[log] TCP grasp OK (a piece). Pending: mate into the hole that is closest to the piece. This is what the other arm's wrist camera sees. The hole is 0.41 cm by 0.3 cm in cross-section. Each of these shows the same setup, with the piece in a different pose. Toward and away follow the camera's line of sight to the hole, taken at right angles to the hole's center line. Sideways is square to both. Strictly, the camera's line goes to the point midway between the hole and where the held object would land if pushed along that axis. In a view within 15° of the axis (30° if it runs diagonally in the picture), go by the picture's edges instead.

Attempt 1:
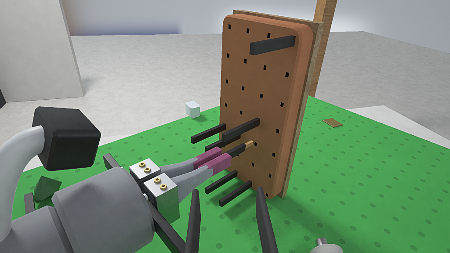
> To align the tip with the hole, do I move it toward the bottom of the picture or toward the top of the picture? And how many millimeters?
3.2 mm down
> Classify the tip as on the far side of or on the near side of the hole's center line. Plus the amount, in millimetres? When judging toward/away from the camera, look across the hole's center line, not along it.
3.3 mm to the near side
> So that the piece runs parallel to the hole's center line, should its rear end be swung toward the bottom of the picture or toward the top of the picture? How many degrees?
1 degree up
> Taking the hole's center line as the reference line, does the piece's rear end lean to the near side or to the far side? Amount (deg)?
1 degree to the near side

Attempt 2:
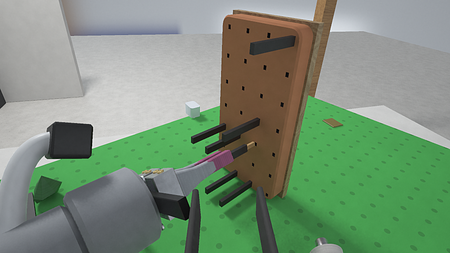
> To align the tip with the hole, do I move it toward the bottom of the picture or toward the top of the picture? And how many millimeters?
1.5 mm down
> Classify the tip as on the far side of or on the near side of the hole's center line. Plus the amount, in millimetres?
1.6 mm to the far side
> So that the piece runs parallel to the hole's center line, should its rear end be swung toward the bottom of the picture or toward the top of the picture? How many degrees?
0 degrees
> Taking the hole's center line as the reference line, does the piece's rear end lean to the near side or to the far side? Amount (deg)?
0 degrees

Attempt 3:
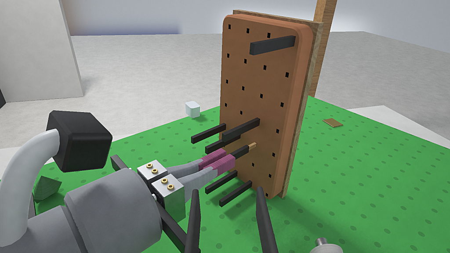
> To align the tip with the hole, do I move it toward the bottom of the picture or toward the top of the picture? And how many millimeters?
0.0 mm
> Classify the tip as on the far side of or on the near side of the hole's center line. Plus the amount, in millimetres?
0.0 mm
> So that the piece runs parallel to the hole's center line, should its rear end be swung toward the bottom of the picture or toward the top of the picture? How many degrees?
0 degrees
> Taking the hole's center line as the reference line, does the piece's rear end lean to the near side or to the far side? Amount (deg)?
0 degrees

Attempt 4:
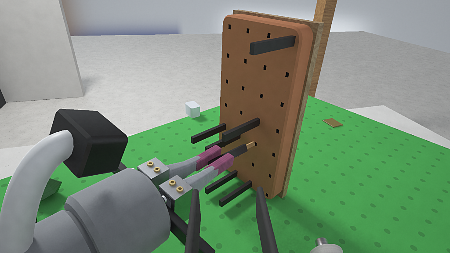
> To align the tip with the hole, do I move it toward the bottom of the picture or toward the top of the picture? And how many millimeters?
1.6 mm down
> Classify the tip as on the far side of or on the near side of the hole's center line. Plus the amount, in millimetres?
1.6 mm to the far side
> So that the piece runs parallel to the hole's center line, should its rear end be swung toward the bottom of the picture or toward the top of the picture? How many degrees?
1 degree down
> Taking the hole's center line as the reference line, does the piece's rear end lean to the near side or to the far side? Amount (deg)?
1 degree to the far side

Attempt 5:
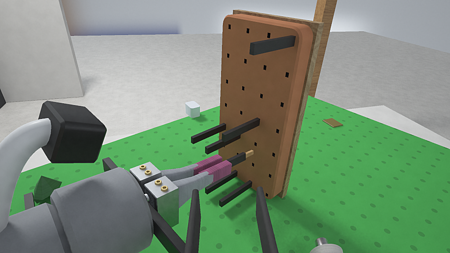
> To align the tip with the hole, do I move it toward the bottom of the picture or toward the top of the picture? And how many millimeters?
5.4 mm up
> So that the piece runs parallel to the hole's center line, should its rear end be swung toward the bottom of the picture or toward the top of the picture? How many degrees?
3 degrees down
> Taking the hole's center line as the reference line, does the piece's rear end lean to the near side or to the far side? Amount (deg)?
3 degrees to the near side

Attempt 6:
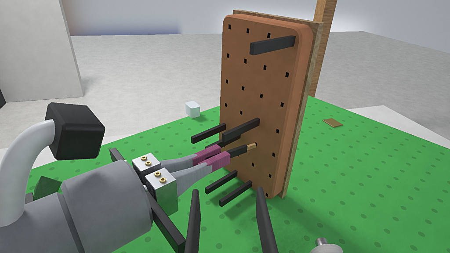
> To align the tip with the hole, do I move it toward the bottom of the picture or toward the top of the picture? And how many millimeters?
0.7 mm up
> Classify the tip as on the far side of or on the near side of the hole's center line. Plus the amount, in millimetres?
0.9 mm to the far side
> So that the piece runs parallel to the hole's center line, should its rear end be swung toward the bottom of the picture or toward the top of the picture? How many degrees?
7 degrees down
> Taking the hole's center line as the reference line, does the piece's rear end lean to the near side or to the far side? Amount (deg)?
5 degrees to the far side
